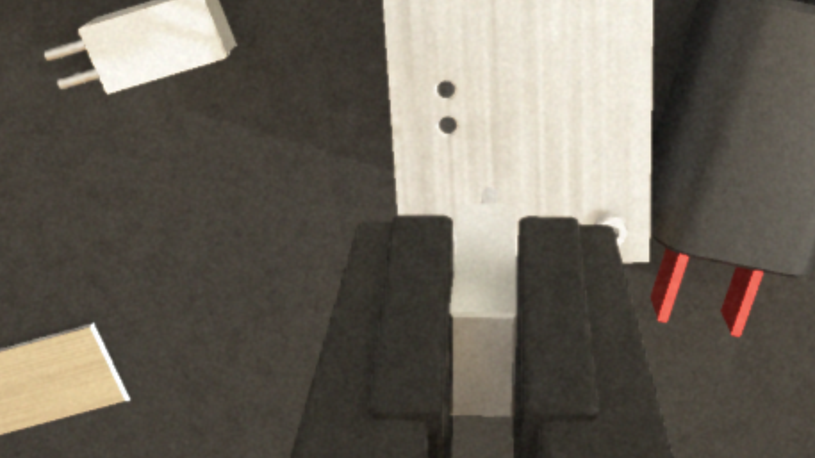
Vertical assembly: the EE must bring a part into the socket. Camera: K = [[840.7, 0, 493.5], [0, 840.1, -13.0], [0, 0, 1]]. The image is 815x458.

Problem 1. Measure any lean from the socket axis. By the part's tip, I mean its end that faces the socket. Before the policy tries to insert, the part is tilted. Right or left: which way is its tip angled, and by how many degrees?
Right, 2.6 degrees
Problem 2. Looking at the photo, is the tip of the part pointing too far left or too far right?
It's pointing too far right.
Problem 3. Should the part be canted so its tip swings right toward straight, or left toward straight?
Left
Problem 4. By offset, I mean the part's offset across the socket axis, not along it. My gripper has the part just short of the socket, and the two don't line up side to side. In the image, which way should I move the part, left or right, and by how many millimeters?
Left, 5.6 mm
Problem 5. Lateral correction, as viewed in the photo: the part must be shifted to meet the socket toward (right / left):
Left
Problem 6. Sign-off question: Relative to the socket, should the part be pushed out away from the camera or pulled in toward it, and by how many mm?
In toward the camera, 10.1 mm
